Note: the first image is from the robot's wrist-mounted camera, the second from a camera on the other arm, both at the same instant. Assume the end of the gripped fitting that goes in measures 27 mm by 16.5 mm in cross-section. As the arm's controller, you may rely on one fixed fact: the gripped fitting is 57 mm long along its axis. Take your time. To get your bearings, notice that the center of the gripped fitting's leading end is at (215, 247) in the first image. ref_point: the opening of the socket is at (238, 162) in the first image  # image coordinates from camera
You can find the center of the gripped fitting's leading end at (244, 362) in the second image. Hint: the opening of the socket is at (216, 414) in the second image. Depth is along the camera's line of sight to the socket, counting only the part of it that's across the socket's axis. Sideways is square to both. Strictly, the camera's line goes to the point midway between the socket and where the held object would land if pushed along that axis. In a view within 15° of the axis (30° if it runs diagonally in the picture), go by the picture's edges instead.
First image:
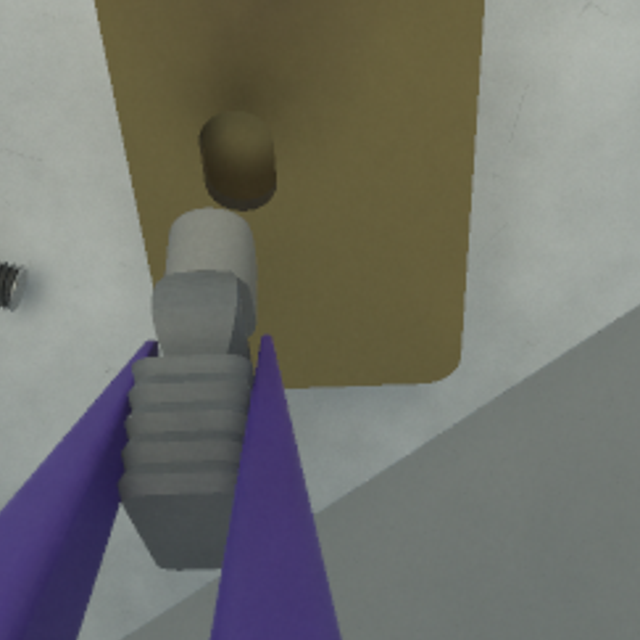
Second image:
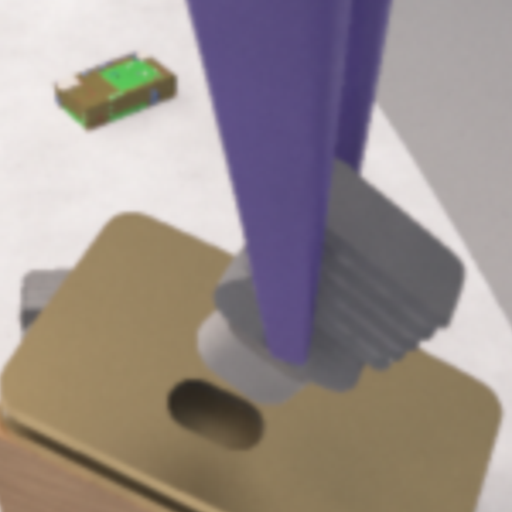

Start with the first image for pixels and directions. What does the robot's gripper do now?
Swing the gripped fitting's back end 4 degrees to the left and 15 degrees nearer to the camera, pivoting on its tip. Shift the gripped fitting 0.0025 m to the right and 0.0020 m nearer to the camera. Then guide it straight in.
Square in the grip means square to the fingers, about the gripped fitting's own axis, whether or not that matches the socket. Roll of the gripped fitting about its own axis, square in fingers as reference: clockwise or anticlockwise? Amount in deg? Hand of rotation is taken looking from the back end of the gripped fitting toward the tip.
0 degrees
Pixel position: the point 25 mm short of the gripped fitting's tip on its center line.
(208, 356)
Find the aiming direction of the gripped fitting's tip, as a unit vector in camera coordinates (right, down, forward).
[-0.03, -0.78, 0.63]
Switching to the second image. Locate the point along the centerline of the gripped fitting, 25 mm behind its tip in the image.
(300, 313)
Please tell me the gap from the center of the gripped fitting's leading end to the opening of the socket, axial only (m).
0.0294
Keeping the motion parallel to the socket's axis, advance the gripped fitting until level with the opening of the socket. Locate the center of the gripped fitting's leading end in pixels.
(216, 424)
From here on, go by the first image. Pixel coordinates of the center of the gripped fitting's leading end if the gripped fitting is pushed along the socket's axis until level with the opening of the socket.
(226, 168)
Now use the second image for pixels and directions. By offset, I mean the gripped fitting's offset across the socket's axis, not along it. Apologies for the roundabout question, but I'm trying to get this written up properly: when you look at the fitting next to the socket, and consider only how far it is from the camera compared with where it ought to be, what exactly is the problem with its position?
It's too close to the camera
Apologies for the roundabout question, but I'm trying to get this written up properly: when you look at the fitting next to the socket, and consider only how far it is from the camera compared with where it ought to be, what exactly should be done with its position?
Move it farther from the camera
